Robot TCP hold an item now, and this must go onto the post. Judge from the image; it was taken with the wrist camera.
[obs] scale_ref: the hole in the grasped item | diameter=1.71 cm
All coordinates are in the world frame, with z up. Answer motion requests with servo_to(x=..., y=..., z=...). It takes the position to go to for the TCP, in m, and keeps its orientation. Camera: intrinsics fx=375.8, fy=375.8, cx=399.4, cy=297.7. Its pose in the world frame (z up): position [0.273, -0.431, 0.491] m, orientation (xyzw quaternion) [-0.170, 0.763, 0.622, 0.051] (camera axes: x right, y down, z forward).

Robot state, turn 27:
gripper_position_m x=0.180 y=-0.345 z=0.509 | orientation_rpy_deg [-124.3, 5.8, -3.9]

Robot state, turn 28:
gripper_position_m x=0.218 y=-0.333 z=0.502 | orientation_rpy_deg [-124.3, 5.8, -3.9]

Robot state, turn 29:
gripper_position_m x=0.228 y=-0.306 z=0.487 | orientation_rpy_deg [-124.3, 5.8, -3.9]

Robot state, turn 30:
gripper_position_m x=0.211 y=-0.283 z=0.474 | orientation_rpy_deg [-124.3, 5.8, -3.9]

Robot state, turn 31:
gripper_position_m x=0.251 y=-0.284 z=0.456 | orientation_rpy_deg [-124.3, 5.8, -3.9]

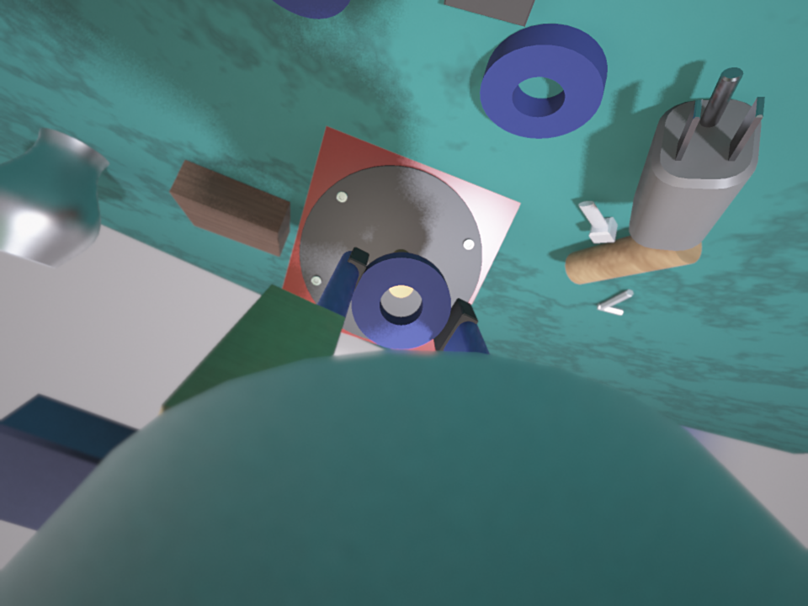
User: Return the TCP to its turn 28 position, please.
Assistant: servo_to(x=0.218, y=-0.333, z=0.502)

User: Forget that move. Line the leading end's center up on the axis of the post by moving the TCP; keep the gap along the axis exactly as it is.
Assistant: servo_to(x=0.250, y=-0.283, z=0.457)
